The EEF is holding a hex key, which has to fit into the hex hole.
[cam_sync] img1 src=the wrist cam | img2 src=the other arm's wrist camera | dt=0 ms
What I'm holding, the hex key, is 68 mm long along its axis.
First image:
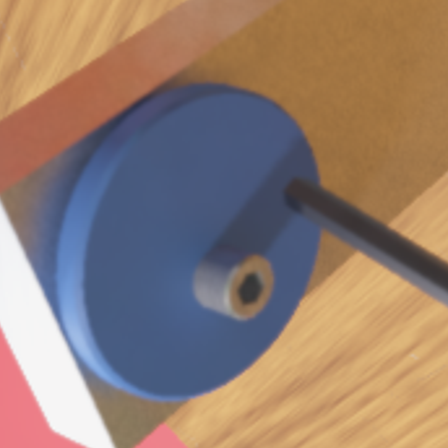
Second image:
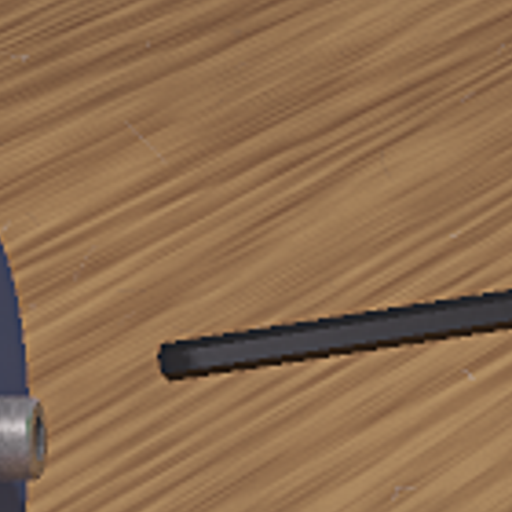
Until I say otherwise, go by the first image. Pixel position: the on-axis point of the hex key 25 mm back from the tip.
[432, 275]

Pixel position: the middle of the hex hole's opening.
[251, 288]

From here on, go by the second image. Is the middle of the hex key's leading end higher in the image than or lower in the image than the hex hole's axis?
Higher

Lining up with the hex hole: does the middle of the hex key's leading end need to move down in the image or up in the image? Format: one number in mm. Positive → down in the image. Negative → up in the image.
+8

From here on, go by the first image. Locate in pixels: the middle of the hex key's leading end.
[295, 191]

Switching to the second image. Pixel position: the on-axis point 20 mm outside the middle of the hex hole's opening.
[247, 440]

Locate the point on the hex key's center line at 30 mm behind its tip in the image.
[446, 319]

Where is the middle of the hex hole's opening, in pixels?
[39, 439]

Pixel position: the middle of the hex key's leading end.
[163, 362]

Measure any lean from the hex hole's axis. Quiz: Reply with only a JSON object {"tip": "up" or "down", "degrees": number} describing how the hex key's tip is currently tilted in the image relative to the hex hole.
{"tip": "down", "degrees": 9}

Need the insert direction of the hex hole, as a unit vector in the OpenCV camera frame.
[-1.00, 0.00, -0.05]

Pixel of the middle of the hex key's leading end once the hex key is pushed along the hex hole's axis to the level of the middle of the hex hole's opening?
[65, 361]

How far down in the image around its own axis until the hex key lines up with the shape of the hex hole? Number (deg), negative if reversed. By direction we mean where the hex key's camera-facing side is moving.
+5

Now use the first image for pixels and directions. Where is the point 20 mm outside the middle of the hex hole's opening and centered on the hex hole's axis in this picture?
[373, 333]

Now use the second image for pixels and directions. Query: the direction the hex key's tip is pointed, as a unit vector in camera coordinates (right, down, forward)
[-0.98, 0.13, 0.12]

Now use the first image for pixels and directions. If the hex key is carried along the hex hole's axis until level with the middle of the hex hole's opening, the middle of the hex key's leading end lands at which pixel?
[235, 172]

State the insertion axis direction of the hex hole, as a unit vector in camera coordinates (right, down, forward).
[-0.82, -0.24, 0.52]

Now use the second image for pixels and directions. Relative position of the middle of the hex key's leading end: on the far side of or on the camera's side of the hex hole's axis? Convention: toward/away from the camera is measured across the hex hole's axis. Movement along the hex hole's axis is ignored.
Far side

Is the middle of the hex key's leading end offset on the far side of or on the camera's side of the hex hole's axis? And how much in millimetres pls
Far side, 14 mm

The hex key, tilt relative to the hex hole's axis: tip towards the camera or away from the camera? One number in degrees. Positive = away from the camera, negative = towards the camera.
+9

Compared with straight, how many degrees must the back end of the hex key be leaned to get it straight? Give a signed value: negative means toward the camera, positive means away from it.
+9°

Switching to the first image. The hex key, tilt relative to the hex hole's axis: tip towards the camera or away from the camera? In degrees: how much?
Away, 8°

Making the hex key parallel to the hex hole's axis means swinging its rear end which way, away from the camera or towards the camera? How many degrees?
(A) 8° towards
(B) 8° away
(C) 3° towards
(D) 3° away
B

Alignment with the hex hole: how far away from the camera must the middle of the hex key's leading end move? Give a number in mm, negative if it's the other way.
+9

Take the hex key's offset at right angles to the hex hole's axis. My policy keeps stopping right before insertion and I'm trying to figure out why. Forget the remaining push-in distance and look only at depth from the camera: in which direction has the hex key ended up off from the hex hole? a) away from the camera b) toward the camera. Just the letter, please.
b
